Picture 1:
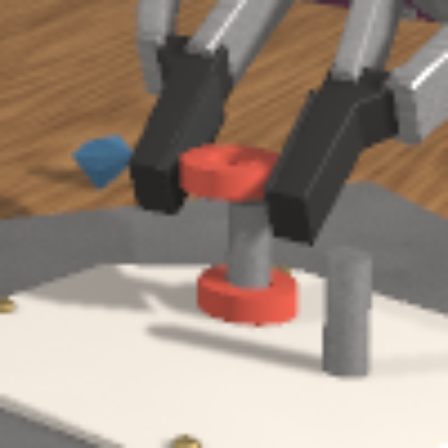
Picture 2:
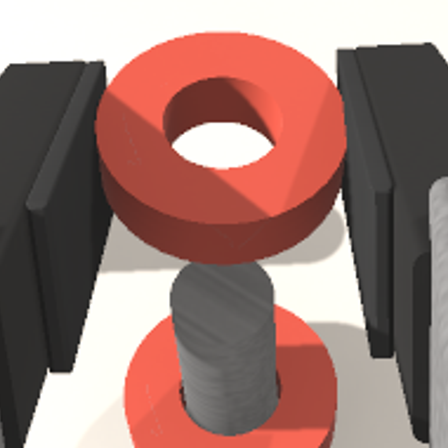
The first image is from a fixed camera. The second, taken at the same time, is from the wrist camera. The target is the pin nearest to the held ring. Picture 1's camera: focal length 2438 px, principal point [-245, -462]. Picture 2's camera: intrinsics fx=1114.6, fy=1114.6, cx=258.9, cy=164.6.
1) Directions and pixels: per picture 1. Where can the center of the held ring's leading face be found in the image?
[231, 186]

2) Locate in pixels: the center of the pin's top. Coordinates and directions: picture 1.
[250, 200]

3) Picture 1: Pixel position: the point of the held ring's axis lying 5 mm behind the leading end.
[231, 167]

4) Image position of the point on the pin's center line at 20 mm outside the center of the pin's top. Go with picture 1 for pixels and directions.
[252, 125]

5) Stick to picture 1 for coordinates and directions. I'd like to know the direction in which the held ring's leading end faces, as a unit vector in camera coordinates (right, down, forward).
[0.03, 1.00, 0.02]

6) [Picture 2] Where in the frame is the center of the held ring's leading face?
[222, 165]

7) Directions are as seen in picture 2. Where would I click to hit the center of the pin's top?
[222, 296]

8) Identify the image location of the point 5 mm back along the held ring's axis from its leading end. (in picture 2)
[222, 135]

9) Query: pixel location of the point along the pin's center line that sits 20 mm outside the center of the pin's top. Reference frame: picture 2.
[211, 183]

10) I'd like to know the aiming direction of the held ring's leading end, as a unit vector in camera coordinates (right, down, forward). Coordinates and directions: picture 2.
[-0.03, 0.62, 0.78]

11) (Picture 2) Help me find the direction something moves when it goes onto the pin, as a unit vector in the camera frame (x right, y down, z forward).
[0.02, 0.61, 0.79]

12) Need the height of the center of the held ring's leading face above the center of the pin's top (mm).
6.7

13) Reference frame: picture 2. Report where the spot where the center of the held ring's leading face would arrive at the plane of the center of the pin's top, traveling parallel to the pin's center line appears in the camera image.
[225, 201]

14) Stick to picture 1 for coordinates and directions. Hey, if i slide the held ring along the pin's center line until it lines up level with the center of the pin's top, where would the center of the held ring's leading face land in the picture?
[231, 212]

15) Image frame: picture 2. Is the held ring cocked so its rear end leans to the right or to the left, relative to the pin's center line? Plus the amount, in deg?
3.0° right

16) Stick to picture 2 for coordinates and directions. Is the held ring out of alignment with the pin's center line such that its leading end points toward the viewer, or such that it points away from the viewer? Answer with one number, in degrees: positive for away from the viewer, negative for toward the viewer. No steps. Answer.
-0.4

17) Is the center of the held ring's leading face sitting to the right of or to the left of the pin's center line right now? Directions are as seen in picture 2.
Right

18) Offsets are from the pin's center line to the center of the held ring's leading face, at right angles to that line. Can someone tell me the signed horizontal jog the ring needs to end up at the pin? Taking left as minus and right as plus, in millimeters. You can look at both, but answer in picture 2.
-1.2 mm

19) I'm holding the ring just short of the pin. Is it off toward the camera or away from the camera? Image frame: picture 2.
It's off away from the camera.

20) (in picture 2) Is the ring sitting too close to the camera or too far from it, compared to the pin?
Too far
